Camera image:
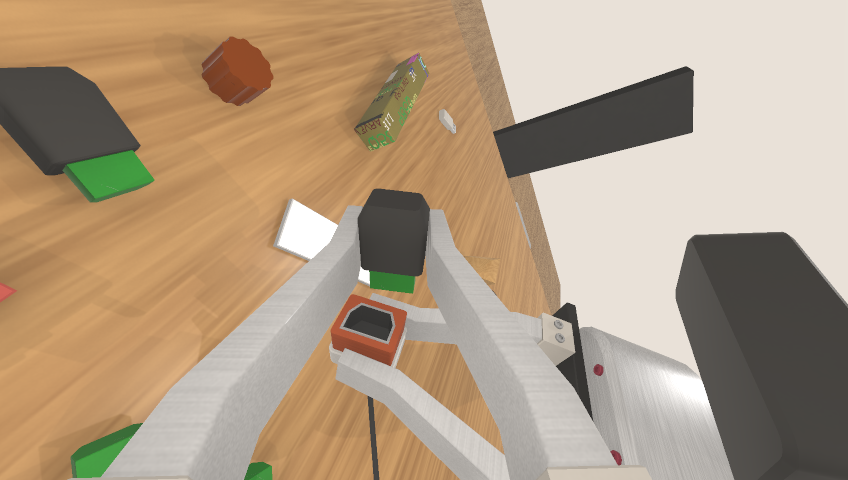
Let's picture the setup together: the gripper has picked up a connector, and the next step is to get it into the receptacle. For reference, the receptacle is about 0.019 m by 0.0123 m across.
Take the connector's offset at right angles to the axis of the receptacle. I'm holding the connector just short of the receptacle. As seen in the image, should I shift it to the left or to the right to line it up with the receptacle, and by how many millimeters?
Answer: To the left, 8.5 mm

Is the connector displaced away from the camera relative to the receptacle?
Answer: Yes

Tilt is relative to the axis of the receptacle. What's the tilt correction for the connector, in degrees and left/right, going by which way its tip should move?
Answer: 4.2° left

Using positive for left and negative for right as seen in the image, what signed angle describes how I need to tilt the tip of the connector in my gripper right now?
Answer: 4.2°

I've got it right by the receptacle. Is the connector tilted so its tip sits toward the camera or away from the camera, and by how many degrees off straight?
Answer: Tip toward the camera, 6.0°

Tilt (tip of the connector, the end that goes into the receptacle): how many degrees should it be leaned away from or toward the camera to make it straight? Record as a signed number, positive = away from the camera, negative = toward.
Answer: 6.0°

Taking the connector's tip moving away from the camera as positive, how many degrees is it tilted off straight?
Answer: -6.0°

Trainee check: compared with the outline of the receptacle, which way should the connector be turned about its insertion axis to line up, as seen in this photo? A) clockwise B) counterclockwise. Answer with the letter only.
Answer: A

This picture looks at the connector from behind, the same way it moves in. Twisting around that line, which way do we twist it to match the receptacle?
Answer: Clockwise.

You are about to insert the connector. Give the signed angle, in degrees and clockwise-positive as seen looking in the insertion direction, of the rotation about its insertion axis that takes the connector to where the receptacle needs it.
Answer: +8.5°
